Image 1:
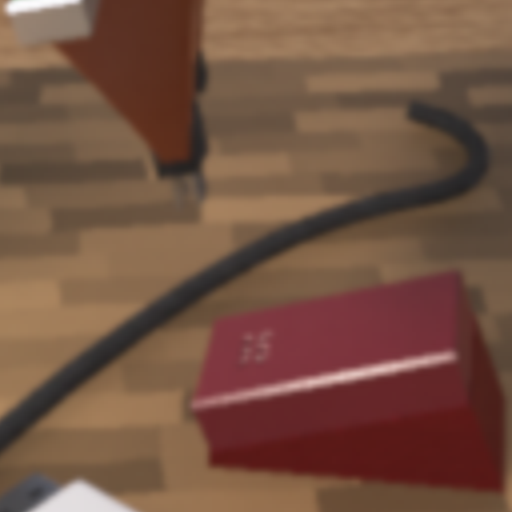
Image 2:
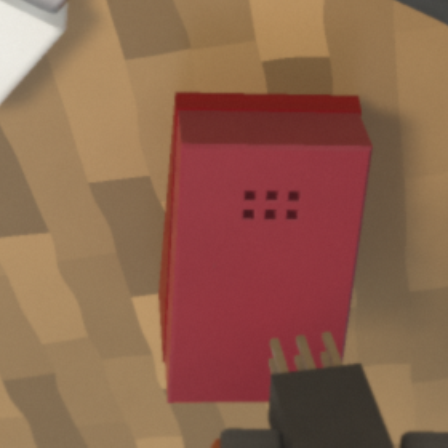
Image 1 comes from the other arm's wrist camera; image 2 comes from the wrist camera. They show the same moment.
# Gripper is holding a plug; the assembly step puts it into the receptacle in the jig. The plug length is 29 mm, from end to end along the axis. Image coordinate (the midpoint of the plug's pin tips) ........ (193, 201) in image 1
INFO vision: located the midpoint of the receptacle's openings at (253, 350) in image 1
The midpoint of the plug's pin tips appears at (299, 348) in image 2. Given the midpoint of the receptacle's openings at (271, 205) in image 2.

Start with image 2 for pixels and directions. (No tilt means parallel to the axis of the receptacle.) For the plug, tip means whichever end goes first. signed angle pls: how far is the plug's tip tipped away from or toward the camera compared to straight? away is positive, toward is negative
-7°
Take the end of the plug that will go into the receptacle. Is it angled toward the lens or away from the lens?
Toward the lens
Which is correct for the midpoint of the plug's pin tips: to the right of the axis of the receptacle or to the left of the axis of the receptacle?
left
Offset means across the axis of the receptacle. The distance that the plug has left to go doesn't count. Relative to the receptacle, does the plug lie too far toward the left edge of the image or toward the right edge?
It lies too far toward the left edge.
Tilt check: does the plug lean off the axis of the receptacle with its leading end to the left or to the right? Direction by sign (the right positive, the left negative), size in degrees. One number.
-5
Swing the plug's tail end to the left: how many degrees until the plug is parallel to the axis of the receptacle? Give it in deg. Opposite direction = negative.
+5
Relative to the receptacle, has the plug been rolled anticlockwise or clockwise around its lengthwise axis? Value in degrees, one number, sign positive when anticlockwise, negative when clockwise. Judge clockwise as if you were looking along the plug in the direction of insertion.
+3
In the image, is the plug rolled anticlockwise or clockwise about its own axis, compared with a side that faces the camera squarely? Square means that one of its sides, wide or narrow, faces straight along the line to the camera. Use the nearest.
clockwise
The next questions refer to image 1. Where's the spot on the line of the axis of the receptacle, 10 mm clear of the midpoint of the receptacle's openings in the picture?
(237, 308)
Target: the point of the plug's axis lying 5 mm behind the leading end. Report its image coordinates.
(187, 176)
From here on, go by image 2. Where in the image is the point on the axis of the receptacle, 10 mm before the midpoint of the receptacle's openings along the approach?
(280, 242)
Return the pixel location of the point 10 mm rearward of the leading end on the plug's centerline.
(319, 407)
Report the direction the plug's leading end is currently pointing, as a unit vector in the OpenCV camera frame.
[-0.18, -0.51, 0.84]
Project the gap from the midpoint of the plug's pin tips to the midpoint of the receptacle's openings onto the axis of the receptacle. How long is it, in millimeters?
34.4 mm
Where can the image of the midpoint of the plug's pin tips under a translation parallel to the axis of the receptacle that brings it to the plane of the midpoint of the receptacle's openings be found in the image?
(267, 204)
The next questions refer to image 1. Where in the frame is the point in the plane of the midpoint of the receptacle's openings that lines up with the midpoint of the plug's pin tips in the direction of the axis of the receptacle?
(252, 352)
